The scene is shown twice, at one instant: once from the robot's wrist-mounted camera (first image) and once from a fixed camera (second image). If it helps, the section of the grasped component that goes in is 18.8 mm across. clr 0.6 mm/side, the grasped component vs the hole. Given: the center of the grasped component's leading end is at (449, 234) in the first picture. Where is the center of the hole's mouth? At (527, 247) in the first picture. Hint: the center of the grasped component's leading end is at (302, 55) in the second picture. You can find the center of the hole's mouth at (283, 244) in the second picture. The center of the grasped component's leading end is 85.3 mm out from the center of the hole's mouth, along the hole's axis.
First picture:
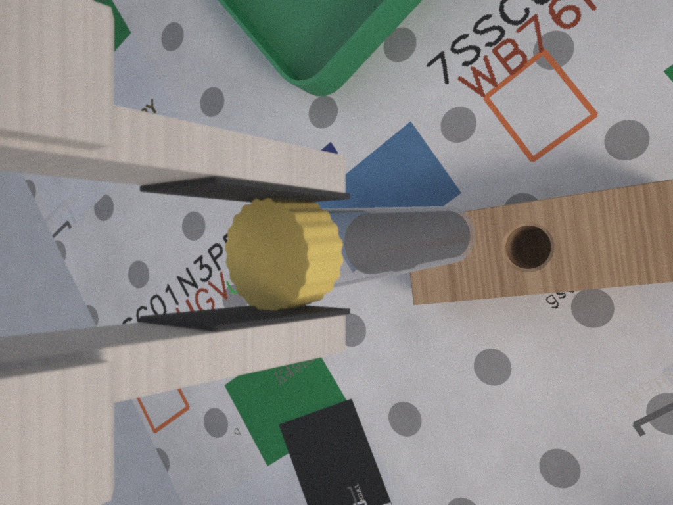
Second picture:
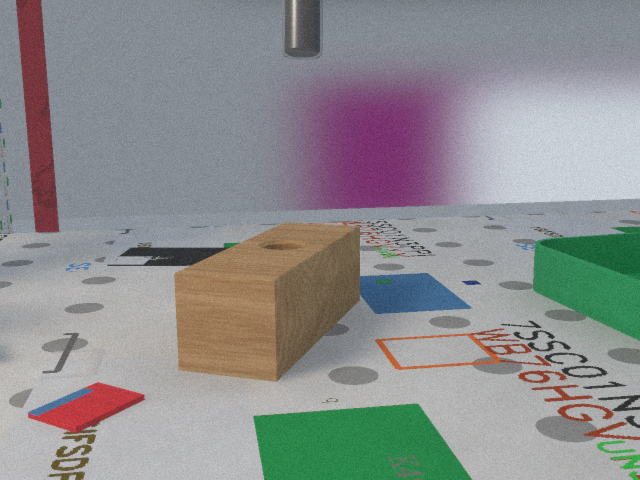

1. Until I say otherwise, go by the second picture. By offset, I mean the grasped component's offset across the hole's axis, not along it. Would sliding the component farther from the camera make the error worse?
Yes

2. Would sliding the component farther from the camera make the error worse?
Yes

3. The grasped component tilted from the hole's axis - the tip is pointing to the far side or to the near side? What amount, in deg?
near side, 12 degrees

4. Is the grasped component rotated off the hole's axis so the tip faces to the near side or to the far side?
near side

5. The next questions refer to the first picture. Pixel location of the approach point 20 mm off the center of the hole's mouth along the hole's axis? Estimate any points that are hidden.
(522, 246)

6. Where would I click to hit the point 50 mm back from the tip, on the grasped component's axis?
(366, 244)

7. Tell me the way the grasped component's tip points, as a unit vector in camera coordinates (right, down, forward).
[0.59, -0.07, 0.81]

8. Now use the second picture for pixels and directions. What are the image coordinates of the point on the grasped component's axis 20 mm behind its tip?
(302, 11)

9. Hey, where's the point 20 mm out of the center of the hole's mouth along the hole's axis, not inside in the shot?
(282, 201)

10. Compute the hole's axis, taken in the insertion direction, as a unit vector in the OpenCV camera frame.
[0.01, 0.98, 0.19]

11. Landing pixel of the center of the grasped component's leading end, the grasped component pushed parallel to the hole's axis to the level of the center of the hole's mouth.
(304, 239)

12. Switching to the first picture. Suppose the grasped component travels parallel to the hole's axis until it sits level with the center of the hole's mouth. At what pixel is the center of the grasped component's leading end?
(493, 240)
